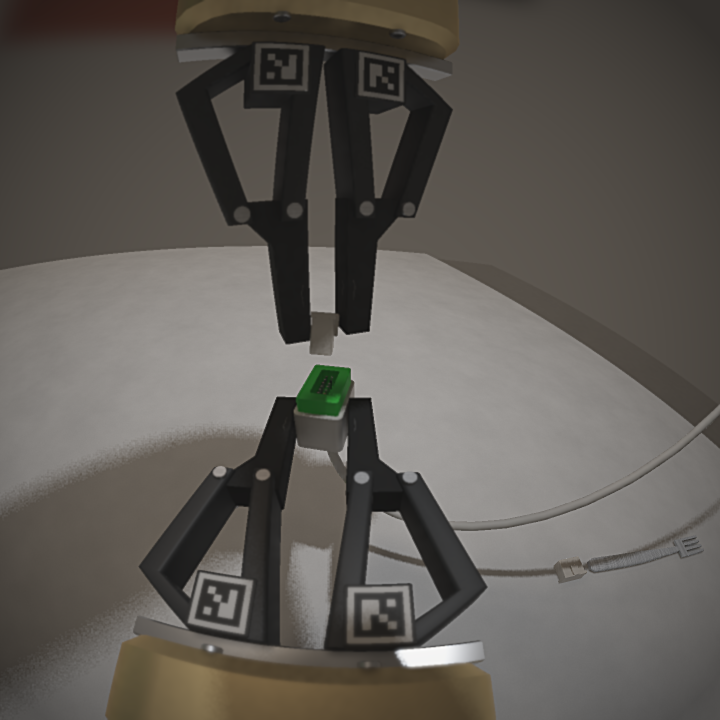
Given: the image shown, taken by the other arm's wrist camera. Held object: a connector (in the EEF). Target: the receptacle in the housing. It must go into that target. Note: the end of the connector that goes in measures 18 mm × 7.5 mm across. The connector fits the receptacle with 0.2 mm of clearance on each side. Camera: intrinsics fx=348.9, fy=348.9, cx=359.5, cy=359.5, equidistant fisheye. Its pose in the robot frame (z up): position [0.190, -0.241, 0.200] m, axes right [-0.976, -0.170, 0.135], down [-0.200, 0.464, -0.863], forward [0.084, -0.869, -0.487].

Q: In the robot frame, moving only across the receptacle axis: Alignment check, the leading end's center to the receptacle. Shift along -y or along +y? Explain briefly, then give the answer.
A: Move right ≈ 0.9 mm, along [-0.95, -0.28, 0.11]
Move to the far side ≈ 7.9 mm, along [0.27, -0.96, -0.04]
y: 0.9 × -0.28 + 7.9 × -0.96 = -7.8 mm
=> -y
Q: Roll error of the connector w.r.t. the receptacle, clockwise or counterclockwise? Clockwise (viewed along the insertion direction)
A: Counterclockwise
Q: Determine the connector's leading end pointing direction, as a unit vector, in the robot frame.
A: [-0.11, 0.40, -0.91]
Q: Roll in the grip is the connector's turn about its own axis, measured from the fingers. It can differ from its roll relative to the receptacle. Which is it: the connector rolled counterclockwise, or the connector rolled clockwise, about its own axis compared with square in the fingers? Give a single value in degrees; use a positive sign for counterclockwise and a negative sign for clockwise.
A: -19
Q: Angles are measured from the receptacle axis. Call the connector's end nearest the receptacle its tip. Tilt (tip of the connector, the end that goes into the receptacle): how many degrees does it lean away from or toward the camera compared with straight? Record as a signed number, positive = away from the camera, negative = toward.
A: -23°
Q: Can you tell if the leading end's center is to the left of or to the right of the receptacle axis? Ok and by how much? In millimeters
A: 0.9 mm left
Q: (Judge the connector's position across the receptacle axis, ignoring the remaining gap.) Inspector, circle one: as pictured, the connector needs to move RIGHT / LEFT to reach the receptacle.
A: Right
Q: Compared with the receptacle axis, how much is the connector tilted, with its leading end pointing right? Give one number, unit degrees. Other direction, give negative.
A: -6
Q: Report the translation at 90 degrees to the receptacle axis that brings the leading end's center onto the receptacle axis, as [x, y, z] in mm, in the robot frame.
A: [1.3, -7.9, -0.2]
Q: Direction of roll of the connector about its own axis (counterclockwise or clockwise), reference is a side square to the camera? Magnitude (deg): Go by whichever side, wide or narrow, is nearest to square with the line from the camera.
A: 3° clockwise
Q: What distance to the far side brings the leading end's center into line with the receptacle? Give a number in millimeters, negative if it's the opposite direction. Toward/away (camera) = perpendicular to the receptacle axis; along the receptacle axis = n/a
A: 7.9
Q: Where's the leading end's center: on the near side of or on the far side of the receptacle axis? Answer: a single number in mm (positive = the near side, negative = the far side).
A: 7.9
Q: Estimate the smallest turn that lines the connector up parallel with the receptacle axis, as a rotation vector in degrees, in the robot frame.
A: [-23, 0, 3]
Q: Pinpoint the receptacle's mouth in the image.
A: (325, 381)
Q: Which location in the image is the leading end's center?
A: (321, 353)
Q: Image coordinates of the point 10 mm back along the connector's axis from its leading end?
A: (323, 325)
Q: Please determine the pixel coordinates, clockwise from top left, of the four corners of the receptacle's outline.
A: (321, 369), (340, 371), (329, 395), (309, 392)
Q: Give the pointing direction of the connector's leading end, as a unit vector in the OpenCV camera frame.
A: [-0.08, 0.99, 0.08]
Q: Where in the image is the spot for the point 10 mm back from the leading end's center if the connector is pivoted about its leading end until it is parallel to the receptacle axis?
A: (320, 327)
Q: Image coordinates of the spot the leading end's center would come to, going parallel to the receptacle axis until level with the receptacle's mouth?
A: (323, 392)
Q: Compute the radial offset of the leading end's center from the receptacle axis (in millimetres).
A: 8.0
